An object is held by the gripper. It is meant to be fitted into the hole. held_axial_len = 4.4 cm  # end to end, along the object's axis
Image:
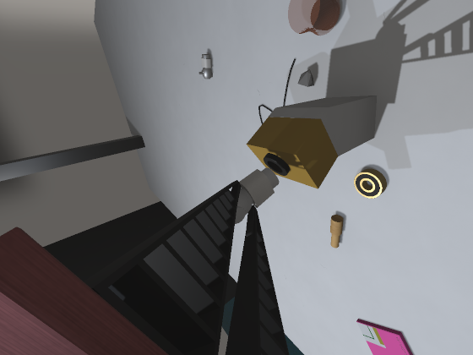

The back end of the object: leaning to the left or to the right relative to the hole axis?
left

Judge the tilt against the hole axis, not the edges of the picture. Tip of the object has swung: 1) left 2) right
2

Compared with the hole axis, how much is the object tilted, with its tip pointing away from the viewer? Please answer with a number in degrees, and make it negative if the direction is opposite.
3

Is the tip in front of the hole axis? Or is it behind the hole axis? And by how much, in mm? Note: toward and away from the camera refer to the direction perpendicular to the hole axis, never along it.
Can't tell exactly from this view: probably between 26.0 mm in front and 15.0 mm in front. A closer look or another angle would help.
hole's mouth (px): (274, 167)
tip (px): (272, 175)
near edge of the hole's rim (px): (276, 164)
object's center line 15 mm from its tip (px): (256, 188)
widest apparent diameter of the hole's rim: 19 px
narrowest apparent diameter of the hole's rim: 6 px
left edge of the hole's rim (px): (267, 161)
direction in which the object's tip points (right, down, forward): [0.76, -0.56, 0.33]
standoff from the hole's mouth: 12.1 mm
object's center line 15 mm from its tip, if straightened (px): (260, 192)
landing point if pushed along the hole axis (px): (281, 162)
